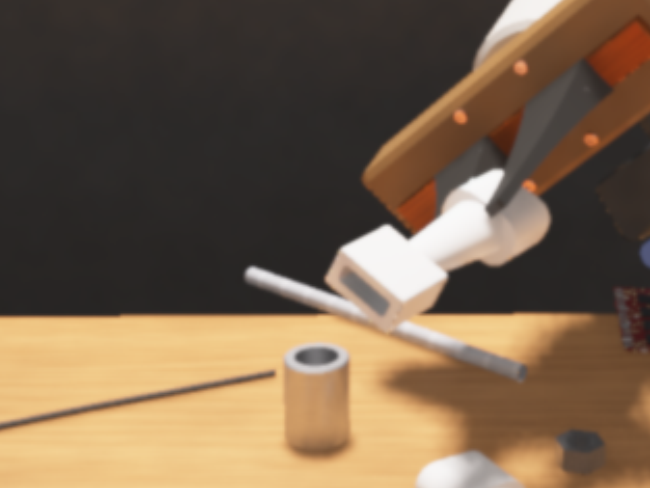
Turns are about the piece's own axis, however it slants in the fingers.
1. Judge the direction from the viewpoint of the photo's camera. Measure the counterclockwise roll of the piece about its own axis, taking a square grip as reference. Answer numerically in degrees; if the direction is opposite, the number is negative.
20.4
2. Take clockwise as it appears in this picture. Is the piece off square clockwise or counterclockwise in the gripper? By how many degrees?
20.4° counterclockwise
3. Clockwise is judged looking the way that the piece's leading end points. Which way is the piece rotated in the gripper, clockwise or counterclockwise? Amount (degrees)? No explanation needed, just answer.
20.4° clockwise
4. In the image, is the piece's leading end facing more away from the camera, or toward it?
Toward
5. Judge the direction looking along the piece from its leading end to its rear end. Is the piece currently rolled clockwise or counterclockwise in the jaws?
Counterclockwise
